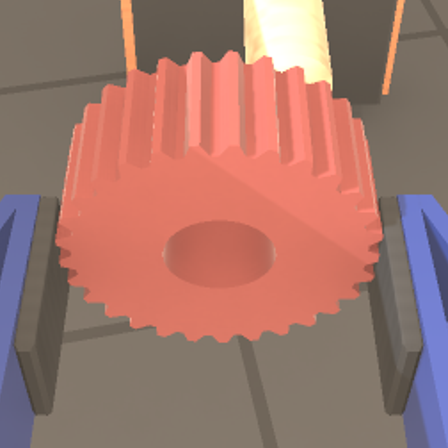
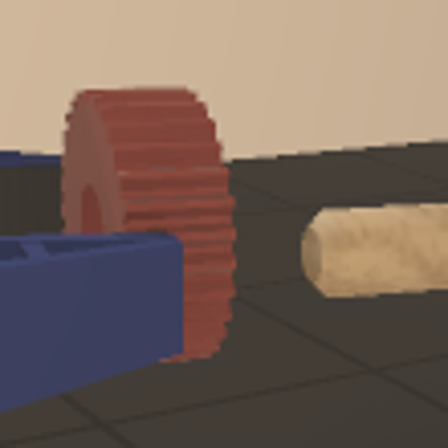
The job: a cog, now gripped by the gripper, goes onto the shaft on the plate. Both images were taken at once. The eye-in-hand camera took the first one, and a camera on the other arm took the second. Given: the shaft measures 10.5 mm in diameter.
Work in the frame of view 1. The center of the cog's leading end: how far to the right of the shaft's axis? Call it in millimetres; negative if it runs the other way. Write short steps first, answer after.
Leading end at [219, 162], shaft at [290, 98]
Gap along the axis ≈ 12.2 mm
Pushed straight on, it lands at [219, 84]
Its miss has a component of 70.5 px to the left
Scale that way ≈ 8.38 px/mm
Offset = 70.5 / 8.38 = 8.4 mm
So: -8.4
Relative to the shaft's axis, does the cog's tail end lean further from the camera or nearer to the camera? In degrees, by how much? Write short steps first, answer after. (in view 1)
If it were straight, the cog would be seen about 49° from end-on
It's seen about 49° from end-on
Its tail end leans 49 - 49 = 0°
So: 0 degrees
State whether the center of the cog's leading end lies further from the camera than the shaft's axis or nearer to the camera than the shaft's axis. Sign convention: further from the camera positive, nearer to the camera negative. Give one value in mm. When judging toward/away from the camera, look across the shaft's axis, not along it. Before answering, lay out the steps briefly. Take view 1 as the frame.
View 1: leading end at [219, 162], shaft at [290, 98]
View 2: leading end at [192, 224], shaft at [311, 255]
Let g be the gap along the axis, d the offset away from view 1's camera, and s the offset to the right in view 1
s ≈ -8.4 mm
In view 1 it looks 6.3 mm out along the axis: 0.7 g + 0.71 d + 0.04 s = 6.3
In view 2 it looks -4.7 mm across the axis (down is positive): 0.97 d + 0.24 s = -4.7
Solving: g = 12.3 mm, d = -2.8 mm
So: -2.8
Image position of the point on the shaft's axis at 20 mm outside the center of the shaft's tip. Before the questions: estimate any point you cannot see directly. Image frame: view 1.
[301, 233]
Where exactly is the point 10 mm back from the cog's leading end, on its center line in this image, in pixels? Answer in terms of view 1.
[219, 237]
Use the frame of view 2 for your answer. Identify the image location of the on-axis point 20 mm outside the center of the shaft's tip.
[149, 267]
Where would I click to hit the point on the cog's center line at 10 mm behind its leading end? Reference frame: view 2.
[111, 229]
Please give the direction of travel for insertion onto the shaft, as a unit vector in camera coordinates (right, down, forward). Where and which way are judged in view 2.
[0.91, -0.12, 0.40]
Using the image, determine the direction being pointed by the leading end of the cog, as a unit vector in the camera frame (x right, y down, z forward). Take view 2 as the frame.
[0.91, -0.12, 0.40]
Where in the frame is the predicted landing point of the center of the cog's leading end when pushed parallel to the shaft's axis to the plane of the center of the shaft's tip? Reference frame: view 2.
[286, 219]
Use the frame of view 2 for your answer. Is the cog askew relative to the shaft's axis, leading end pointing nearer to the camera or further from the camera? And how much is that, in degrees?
0 degrees
